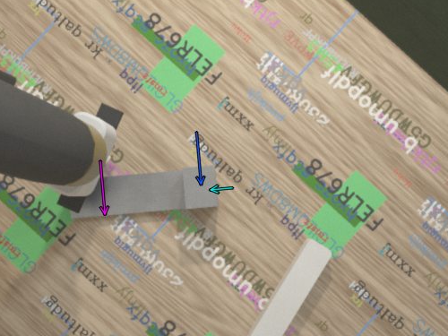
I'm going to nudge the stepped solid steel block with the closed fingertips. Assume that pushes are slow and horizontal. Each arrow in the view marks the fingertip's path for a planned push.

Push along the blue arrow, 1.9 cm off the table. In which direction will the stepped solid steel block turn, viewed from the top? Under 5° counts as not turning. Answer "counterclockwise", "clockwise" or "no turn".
clockwise
